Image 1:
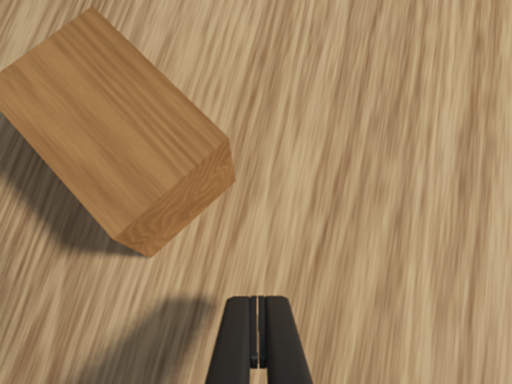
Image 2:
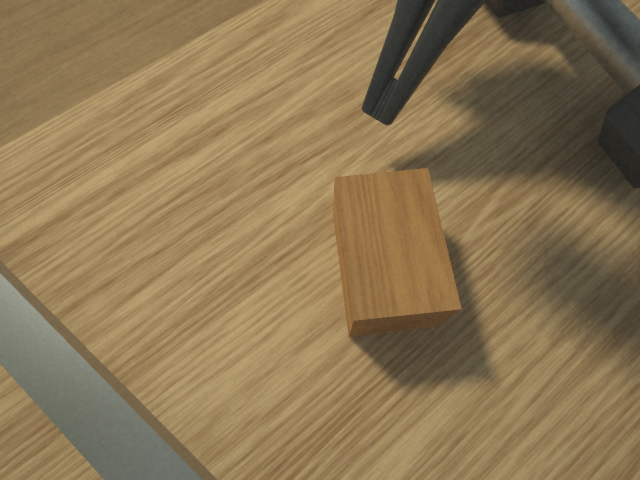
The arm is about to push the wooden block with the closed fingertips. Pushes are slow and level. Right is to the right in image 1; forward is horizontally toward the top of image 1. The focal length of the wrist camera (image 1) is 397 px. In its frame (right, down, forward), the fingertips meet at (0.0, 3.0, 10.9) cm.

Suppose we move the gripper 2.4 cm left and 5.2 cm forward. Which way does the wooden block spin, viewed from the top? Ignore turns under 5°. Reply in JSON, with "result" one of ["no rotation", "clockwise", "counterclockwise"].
{"result": "counterclockwise"}

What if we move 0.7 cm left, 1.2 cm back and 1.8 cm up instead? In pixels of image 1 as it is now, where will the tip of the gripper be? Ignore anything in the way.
(224, 352)

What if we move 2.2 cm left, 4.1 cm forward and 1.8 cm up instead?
(171, 134)

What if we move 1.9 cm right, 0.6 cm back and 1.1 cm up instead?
(334, 323)

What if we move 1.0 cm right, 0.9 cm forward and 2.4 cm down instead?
(287, 273)

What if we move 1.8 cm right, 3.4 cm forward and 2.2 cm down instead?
(307, 202)

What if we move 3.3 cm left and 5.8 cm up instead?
(11, 289)
